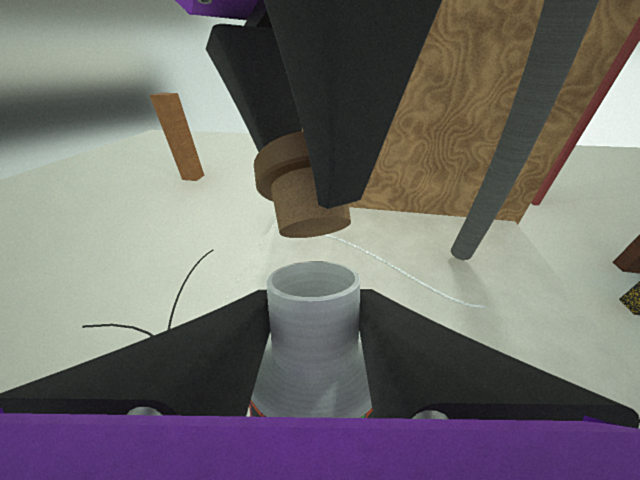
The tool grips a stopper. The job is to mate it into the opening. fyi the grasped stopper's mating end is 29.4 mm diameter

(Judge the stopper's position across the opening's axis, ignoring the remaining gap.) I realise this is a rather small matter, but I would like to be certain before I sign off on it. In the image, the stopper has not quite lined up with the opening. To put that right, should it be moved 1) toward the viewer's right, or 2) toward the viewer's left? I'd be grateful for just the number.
2
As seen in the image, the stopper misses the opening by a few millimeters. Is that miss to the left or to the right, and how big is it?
To the right, 1.2 mm
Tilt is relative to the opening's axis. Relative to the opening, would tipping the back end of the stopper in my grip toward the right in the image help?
Yes
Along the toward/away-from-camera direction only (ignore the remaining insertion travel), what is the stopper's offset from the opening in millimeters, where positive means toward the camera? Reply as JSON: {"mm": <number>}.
{"mm": -10.3}
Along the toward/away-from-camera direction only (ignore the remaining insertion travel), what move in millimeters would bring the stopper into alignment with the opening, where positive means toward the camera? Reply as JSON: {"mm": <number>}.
{"mm": 10.3}
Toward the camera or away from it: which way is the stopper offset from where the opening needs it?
Away
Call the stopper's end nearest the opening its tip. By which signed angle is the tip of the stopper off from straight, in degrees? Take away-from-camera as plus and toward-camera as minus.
-27°
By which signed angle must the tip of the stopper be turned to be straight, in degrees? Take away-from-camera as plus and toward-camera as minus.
+27°
